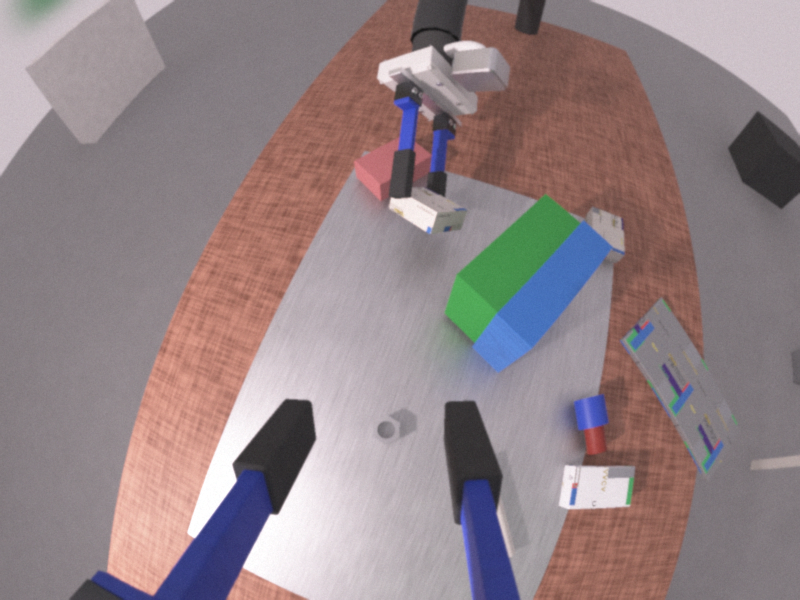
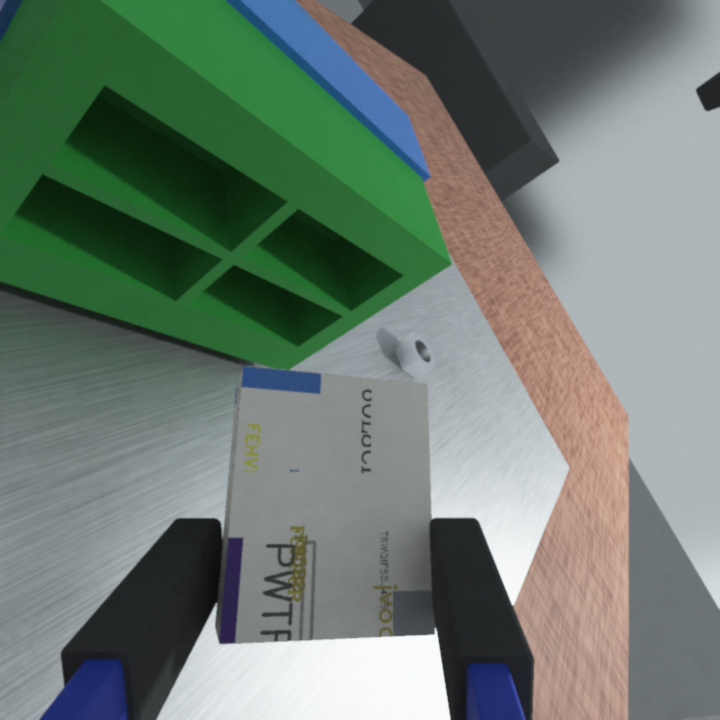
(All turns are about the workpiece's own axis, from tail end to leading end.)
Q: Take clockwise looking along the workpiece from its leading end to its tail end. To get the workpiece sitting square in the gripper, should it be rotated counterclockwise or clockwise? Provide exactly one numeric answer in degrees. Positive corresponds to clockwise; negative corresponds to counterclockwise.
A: 20
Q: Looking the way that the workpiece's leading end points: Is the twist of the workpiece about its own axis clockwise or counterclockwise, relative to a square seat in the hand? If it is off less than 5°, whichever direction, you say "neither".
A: clockwise
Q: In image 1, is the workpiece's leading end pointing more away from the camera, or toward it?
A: toward
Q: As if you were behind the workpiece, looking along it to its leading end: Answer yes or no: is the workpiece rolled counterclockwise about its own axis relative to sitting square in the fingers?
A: no
